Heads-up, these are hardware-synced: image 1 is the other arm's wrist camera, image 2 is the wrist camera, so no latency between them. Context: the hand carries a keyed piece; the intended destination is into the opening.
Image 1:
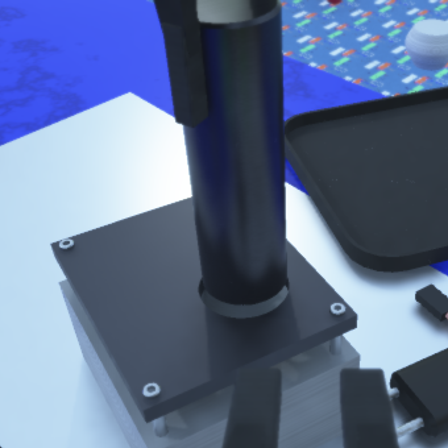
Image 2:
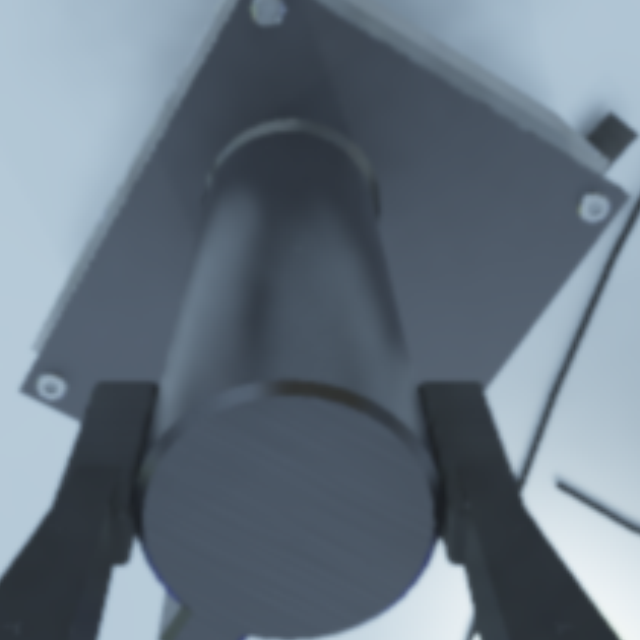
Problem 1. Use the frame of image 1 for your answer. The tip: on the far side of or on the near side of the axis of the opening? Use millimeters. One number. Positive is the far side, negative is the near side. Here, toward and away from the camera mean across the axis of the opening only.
0
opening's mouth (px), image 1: (244, 285)
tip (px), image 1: (245, 278)
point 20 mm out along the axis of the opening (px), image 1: (240, 246)
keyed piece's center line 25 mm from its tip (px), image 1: (241, 226)
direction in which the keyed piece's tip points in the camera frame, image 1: [-0.01, 0.72, 0.70]
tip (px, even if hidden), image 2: (288, 211)
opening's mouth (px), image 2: (291, 207)
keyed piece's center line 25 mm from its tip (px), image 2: (288, 255)
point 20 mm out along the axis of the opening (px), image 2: (293, 241)
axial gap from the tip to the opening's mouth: 4 mm
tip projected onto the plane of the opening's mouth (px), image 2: (288, 205)
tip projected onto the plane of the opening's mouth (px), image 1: (245, 285)
